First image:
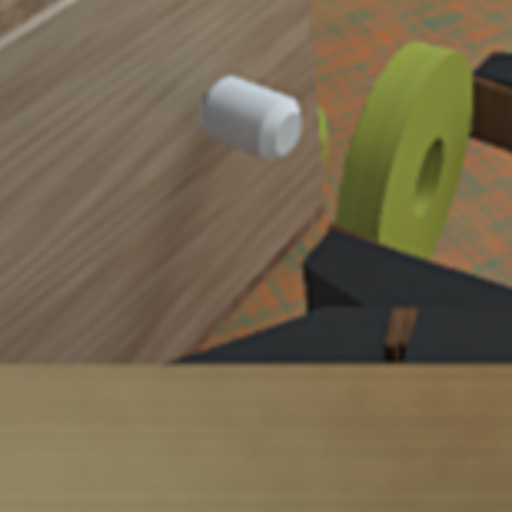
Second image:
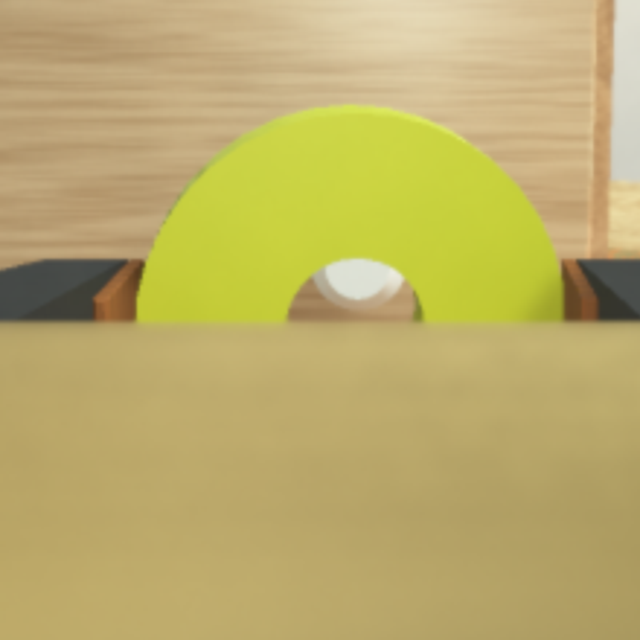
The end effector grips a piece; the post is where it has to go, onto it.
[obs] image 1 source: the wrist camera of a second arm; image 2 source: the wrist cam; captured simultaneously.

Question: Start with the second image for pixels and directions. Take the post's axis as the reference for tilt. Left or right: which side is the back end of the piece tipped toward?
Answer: Right

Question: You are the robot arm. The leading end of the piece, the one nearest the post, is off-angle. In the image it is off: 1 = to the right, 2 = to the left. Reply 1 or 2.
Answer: 2

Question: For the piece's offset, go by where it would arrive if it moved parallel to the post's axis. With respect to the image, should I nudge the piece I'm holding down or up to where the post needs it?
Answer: down

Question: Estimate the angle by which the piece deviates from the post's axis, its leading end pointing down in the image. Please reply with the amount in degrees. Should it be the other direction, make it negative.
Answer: 0
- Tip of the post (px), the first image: (288, 133)
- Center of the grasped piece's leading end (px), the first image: (388, 166)
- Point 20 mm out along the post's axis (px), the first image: (388, 172)
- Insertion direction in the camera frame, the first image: [-0.88, -0.35, 0.31]
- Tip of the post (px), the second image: (357, 268)
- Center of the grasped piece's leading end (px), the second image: (349, 305)
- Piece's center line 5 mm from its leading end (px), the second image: (353, 320)
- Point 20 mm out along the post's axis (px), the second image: (349, 317)
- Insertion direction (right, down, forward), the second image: [0.00, -0.15, 0.99]
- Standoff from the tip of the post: 20.1 mm
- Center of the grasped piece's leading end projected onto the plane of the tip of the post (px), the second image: (358, 257)
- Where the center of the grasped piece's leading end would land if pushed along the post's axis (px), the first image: (288, 127)
